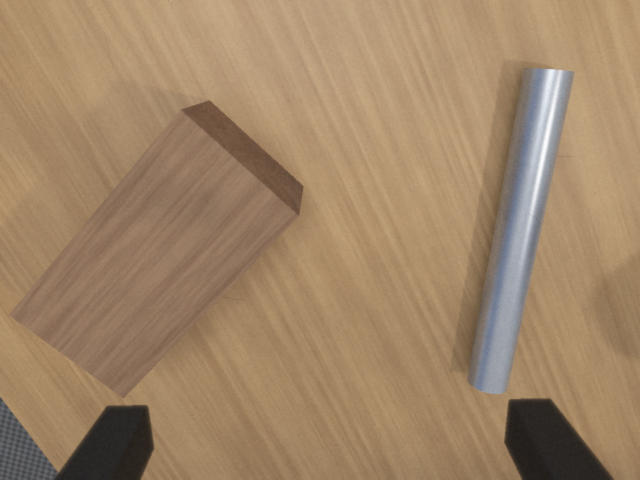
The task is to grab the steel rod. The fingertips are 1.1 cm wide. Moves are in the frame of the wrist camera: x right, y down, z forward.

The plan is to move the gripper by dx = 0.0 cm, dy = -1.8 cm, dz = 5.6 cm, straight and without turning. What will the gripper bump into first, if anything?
Nothing

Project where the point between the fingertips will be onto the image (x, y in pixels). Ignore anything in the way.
(325, 299)

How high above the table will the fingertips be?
10.2 cm

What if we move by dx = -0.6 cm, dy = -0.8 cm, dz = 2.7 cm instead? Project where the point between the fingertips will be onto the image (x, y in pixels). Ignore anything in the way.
(303, 353)
